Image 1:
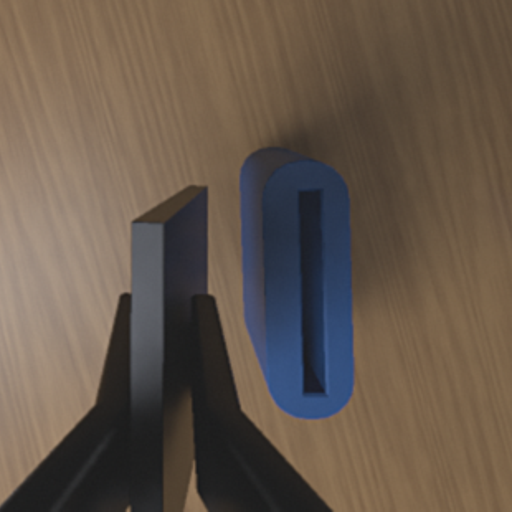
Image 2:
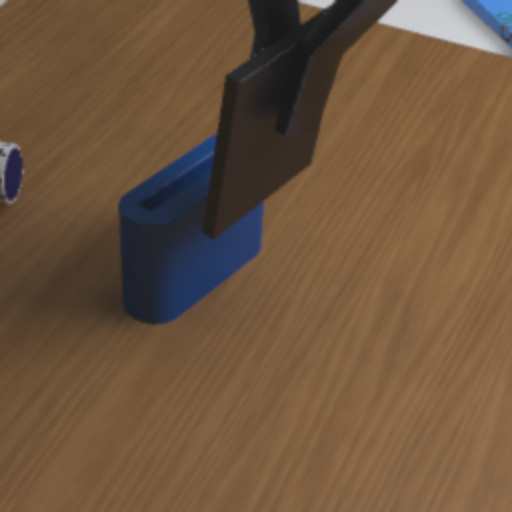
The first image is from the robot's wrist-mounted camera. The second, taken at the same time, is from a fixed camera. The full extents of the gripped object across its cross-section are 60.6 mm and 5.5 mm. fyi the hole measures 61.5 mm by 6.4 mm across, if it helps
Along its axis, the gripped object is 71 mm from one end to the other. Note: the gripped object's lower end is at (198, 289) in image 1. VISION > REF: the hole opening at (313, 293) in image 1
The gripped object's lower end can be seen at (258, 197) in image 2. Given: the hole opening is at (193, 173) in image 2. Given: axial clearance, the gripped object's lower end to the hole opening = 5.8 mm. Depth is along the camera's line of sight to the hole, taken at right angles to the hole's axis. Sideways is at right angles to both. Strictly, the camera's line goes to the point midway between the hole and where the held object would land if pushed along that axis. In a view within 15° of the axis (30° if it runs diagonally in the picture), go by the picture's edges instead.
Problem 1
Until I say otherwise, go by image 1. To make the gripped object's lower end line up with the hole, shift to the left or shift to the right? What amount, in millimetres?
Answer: 30 mm right

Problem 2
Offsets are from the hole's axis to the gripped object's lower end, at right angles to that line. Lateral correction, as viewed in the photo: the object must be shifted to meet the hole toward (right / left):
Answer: Right

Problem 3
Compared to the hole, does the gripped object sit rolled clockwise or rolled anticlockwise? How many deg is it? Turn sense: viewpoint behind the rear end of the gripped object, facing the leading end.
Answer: 2 deg clockwise

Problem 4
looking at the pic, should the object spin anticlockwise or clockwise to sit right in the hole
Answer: anticlockwise

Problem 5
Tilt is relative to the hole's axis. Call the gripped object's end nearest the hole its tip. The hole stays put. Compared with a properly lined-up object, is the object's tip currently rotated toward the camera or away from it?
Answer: The tip is rotated 8° away from the camera.

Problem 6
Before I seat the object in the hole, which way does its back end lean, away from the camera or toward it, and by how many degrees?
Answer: Toward the camera, by 8 degrees.

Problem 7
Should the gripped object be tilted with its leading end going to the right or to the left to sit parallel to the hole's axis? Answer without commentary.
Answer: left

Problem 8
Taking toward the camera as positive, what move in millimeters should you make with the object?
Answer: -17 mm
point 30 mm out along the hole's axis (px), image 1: (347, 337)
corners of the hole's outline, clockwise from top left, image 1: (299, 191), (321, 190), (326, 394), (304, 394)
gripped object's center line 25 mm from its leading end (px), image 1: (186, 317)
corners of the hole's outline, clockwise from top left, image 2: (137, 203), (233, 138), (246, 144), (150, 210)
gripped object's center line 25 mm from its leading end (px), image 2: (268, 147)
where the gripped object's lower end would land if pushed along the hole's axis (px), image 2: (257, 210)
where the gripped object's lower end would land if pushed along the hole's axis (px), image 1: (197, 282)

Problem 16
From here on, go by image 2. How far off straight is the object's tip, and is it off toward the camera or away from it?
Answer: 9°, away from the camera

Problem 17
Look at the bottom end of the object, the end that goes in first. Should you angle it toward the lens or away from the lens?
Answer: toward
